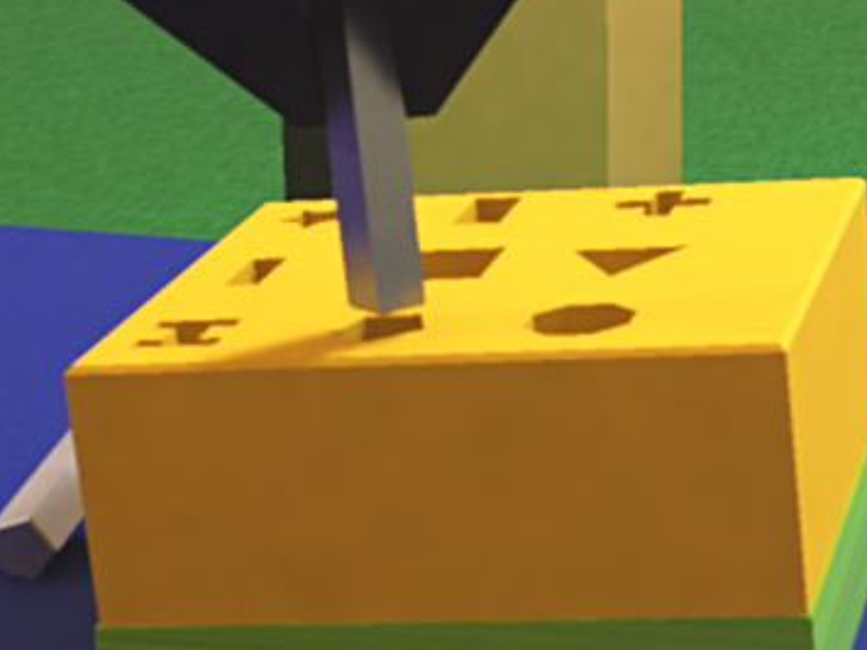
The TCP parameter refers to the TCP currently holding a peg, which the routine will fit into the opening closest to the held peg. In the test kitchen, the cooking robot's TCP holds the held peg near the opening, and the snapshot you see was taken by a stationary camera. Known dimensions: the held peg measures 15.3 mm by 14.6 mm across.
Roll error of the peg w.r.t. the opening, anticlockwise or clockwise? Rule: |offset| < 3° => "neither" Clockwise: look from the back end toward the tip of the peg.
neither
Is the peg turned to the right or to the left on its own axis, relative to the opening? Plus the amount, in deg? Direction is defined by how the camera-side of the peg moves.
0°
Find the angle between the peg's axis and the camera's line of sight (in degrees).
74
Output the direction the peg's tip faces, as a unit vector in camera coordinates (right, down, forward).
[0.08, 0.96, 0.26]
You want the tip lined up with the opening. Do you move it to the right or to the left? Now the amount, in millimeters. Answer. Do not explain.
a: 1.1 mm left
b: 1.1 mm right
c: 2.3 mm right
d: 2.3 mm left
d
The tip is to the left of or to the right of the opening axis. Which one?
Right
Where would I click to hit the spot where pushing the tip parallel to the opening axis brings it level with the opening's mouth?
(393, 328)
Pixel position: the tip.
(390, 303)
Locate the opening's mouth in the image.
(381, 326)
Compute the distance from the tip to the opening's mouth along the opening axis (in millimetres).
4.9
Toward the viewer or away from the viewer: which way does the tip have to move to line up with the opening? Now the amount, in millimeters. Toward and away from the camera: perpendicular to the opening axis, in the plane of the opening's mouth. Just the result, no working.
2.6 mm away
